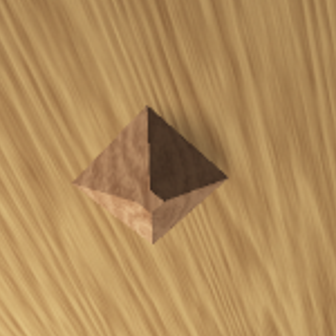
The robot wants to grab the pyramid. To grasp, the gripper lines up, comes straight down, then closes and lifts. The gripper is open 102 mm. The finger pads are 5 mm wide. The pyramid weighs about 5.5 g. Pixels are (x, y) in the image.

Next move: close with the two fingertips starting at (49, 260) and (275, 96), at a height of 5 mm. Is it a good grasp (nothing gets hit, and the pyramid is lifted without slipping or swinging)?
No
